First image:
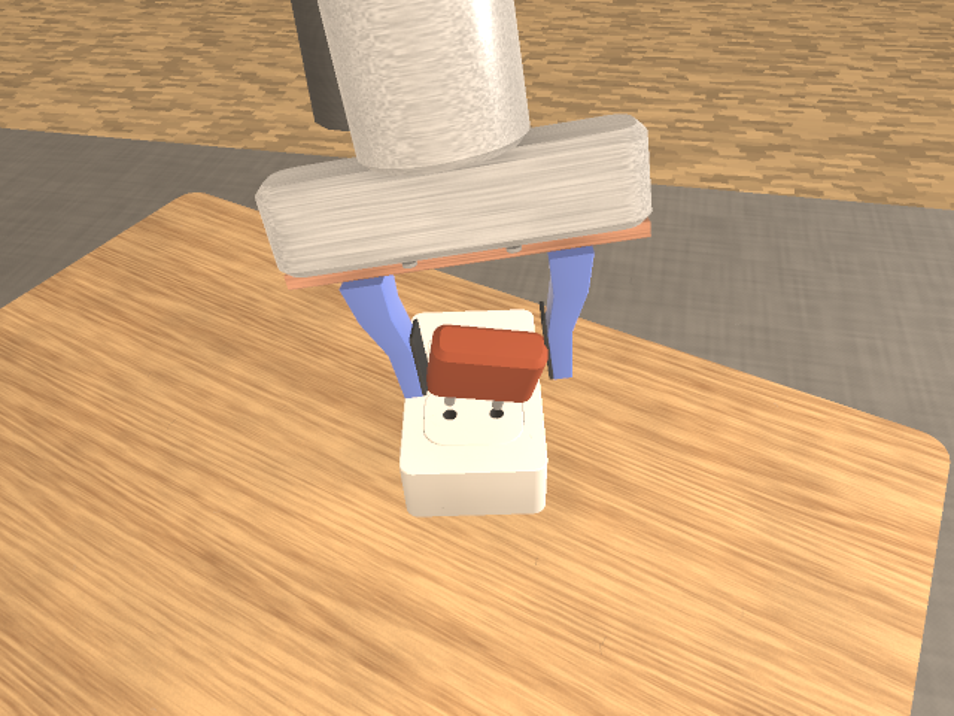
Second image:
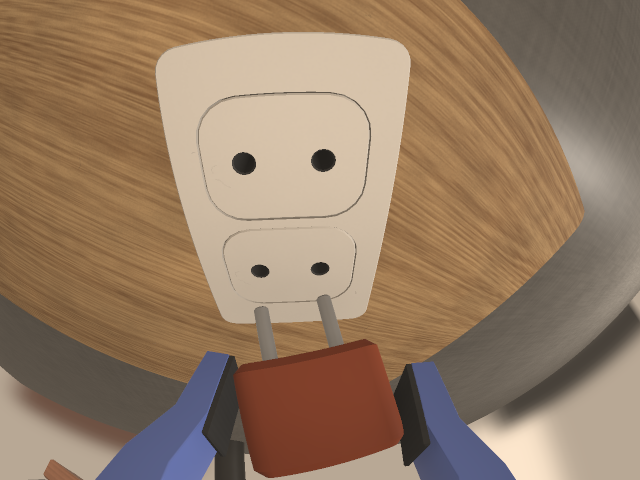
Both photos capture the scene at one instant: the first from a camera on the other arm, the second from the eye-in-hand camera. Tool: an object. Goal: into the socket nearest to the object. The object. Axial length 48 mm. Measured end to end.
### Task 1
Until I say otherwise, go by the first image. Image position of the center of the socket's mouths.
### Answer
(473, 414)

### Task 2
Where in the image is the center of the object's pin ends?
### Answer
(473, 403)

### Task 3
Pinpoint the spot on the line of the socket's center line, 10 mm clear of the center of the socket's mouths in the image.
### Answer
(472, 397)

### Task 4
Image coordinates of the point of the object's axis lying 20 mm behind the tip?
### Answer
(480, 380)

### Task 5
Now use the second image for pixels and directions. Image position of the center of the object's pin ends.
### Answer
(292, 302)

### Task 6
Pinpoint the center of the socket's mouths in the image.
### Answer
(290, 270)

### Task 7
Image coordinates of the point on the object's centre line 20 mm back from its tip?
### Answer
(307, 368)

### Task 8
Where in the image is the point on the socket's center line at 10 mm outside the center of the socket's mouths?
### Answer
(290, 294)

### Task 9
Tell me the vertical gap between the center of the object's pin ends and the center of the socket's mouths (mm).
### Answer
10.1

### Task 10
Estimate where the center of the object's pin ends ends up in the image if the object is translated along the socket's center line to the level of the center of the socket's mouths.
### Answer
(291, 278)

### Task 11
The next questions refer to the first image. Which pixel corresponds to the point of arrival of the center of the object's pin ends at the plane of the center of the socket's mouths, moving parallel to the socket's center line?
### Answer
(474, 420)

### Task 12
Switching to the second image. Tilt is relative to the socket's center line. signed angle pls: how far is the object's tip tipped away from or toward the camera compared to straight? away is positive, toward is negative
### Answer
-17°

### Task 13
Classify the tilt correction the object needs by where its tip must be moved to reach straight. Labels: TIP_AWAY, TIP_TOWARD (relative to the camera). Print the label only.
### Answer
TIP_AWAY

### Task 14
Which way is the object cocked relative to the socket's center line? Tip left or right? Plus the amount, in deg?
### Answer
10° left

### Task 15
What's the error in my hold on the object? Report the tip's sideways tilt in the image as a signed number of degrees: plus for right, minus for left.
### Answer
-10°

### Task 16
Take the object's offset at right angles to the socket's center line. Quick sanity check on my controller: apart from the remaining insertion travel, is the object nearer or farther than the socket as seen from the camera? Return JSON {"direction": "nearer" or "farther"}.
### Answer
{"direction": "farther"}

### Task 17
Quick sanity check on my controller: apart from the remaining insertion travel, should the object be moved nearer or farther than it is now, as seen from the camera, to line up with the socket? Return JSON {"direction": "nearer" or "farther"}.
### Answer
{"direction": "nearer"}

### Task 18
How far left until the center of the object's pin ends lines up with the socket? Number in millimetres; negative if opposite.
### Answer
0.5

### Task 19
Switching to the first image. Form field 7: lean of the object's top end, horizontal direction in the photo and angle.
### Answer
Right, 9°

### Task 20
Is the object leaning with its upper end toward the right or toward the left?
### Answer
Its upper end is leaning toward the right.
